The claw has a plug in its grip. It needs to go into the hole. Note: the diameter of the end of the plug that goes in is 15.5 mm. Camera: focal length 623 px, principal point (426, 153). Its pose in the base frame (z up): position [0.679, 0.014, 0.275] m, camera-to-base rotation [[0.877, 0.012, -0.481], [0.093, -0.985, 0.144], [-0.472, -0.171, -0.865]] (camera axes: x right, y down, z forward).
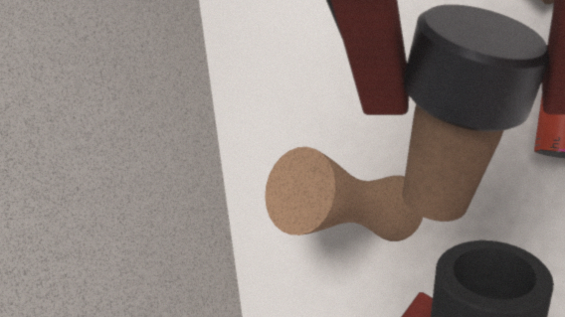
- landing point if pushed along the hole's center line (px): (429, 255)
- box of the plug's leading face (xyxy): [402, 179, 467, 221]
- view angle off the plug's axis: 54°
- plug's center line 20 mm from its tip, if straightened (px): (445, 98)
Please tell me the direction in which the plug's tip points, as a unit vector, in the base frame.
[-0.44, -0.75, -0.49]
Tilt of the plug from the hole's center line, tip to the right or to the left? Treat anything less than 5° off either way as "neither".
left
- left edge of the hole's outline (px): (453, 266)
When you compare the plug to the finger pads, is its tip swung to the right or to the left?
left
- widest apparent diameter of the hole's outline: 84 px
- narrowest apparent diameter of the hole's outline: 49 px
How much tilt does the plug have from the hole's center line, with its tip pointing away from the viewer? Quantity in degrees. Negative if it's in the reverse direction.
+6
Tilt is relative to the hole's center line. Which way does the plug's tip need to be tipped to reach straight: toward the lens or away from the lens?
Toward the lens, by 6°.
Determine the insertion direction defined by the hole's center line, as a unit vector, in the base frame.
[-0.27, -0.83, -0.49]
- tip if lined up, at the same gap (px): (503, 215)
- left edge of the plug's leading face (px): (402, 190)
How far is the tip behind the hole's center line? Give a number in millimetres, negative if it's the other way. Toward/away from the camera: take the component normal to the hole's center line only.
+2.3
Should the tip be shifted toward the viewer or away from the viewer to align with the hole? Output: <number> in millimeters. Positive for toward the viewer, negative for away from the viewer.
+2.3
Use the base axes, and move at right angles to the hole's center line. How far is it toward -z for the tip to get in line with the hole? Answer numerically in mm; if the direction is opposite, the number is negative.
+3.6
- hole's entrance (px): (494, 272)
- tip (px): (434, 199)
